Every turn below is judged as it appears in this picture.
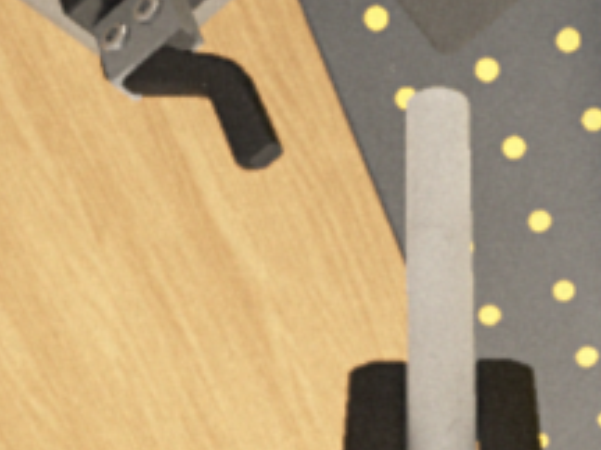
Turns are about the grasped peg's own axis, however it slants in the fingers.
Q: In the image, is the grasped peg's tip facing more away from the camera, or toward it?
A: Away
